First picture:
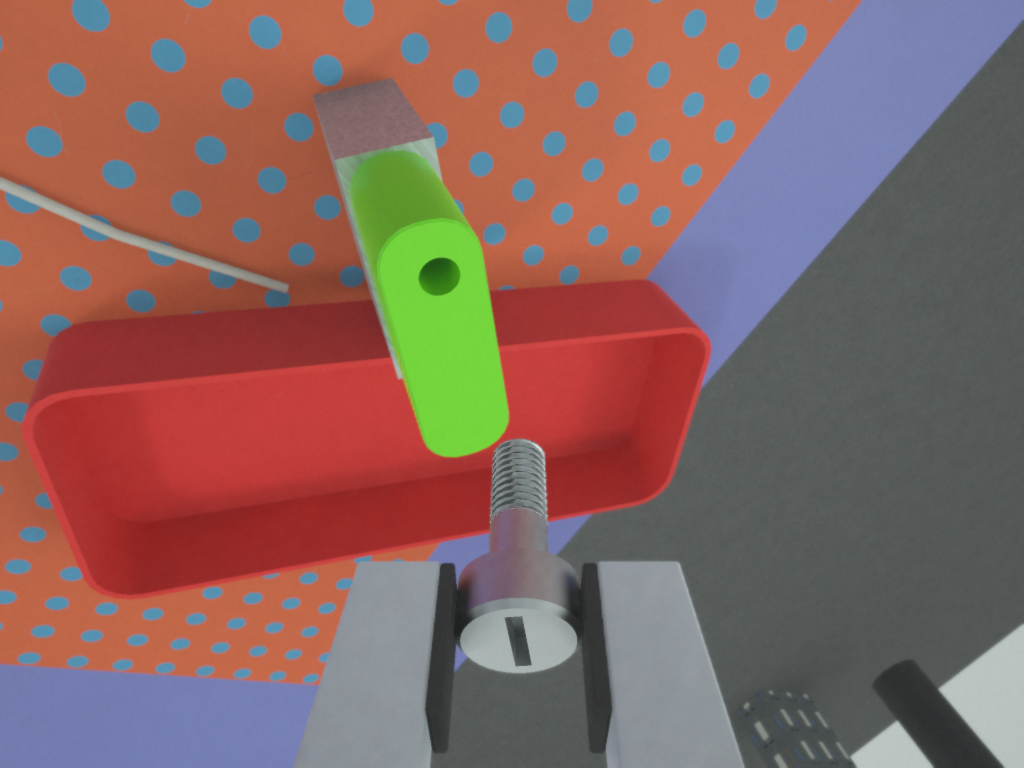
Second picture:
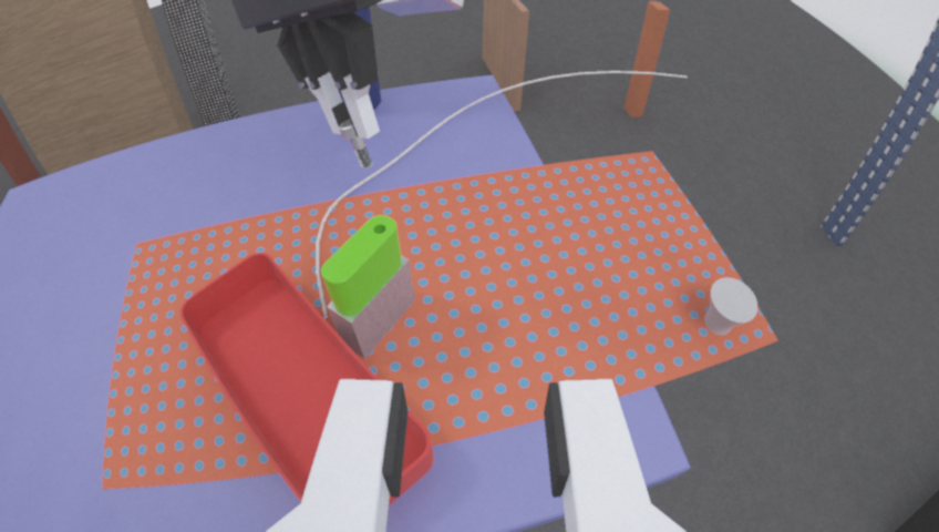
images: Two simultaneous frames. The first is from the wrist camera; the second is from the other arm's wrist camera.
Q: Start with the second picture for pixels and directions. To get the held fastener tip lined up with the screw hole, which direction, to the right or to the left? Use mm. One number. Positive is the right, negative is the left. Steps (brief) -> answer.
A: Leading end at (367, 165), screw hole at (379, 229)
Gap along the axis ≈ 57.4 mm
Pushed straight in, it lands at (378, 227)
Its miss has a component of 0.8 px to the left
Scale that way ≈ 1.41 px/mm
Offset = 0.8 / 1.41 = 0.6 mm
Final answer: +0.6
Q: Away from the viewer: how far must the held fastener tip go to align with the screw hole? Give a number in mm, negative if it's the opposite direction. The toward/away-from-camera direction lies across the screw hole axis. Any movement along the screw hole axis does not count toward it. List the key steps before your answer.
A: The second picture: leading end at (367, 165), screw hole at (379, 229)
The first picture: leading end at (518, 456), screw hole at (439, 276)
Let g be the gap along the axis, d the offset away from the second picture's camera, and s the offset to the right in the second picture
s ≈ -0.6 mm
In the second picture it looks 40.3 mm out along the axis: 0.69 g + 0.73 d = 40.3
In the first picture it looks 29.0 mm out along the axis: 0.52 g - 0.7 d - 0.5 s = 29.0
Solving: g = 57.0 mm, d = 1.3 mm
Final answer: -1.3
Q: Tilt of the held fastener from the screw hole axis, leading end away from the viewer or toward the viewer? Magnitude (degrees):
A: toward, 15°
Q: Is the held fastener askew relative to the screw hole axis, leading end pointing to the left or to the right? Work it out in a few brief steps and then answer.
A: Leading end at (367, 165)
30 mm back along its center line: (350, 123)
If it were straight, that would be at (360, 127)
The difference has a component of 9.4 px to the left
At about 1.69 px/mm, that's 9.4 / 1.69 = 5.6 mm
Its back end leans asin(5.6 / 30) = 11° that way, so its leading end points to the right
Final answer: right
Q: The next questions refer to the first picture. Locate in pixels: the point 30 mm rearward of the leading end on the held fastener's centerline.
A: (518, 635)
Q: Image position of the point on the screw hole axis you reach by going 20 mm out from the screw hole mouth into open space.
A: (463, 326)
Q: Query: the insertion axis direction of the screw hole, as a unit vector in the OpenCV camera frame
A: [-0.32, -0.59, 0.74]
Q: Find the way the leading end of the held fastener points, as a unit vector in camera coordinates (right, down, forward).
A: [0.00, -0.63, 0.78]
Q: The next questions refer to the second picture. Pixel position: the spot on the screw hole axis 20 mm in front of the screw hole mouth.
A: (375, 209)
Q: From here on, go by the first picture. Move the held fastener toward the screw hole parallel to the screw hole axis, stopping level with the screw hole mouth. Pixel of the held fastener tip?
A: (433, 276)
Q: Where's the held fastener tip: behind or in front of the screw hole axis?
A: in front
